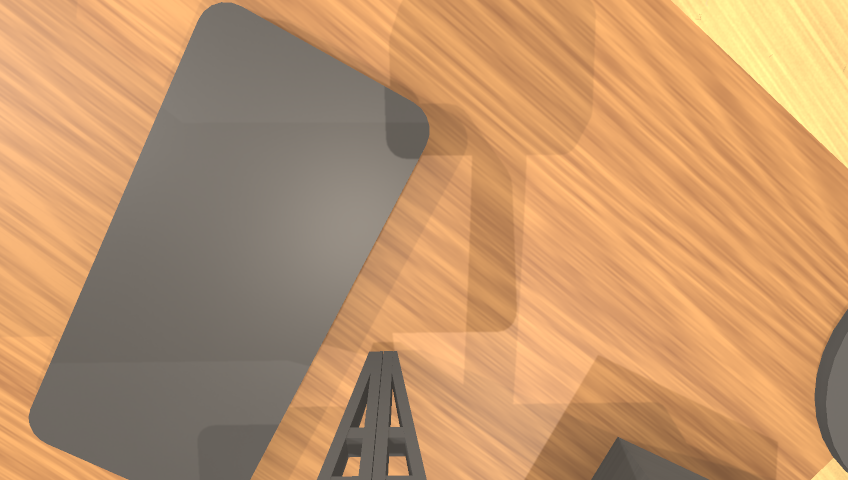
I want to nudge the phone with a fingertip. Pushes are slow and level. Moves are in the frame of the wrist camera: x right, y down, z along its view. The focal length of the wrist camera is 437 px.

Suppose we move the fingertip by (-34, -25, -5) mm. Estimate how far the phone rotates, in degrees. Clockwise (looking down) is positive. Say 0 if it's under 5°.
-10

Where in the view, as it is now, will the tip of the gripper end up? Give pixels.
(263, 275)

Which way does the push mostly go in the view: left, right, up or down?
left
